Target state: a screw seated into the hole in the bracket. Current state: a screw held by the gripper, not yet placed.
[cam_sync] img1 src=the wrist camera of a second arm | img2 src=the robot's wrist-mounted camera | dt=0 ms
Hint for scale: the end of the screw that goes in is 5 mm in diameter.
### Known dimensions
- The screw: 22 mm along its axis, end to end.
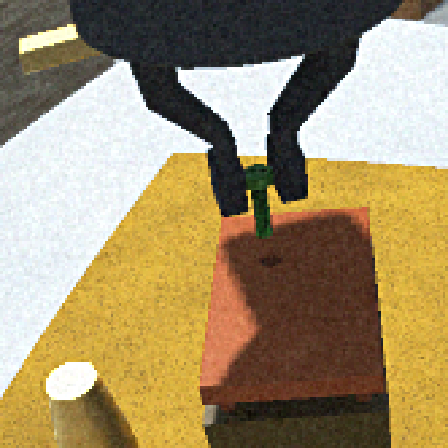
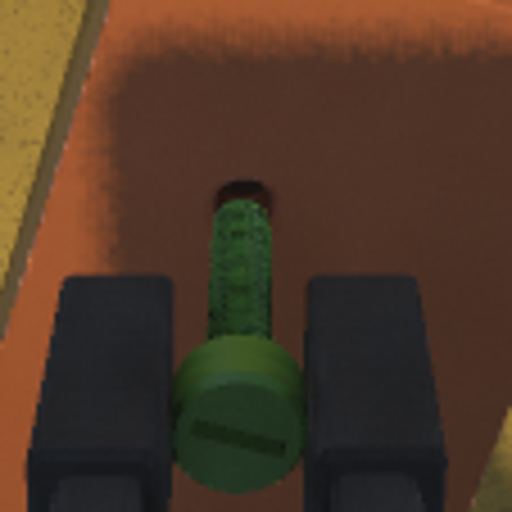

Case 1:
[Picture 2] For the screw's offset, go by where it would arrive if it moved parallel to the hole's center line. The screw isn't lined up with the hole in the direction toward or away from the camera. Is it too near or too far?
Too near
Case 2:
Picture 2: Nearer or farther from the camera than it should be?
nearer
